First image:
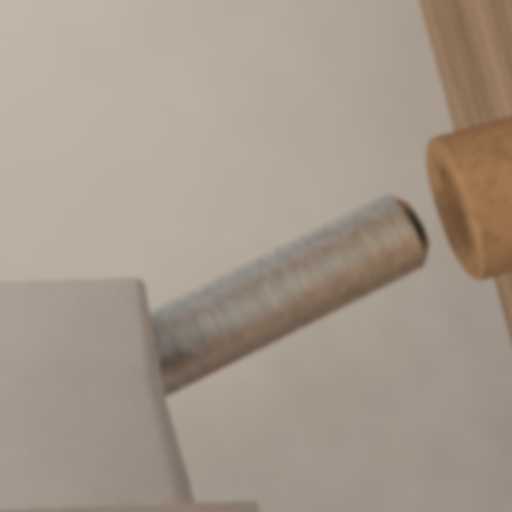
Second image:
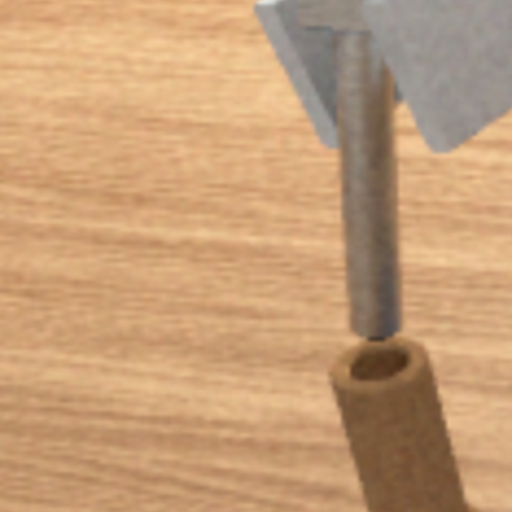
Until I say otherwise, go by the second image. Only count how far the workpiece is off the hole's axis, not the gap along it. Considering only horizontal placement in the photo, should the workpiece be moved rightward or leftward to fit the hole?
It should be moved leftward.

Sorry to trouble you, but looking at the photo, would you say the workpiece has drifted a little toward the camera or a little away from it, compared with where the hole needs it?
away

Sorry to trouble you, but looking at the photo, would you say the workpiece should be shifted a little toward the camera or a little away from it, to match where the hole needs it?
toward

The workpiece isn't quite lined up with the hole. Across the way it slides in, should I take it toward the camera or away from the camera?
toward

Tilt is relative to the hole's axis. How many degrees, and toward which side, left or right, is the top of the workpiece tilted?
10.7 degrees, right

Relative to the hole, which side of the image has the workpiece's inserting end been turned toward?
Left
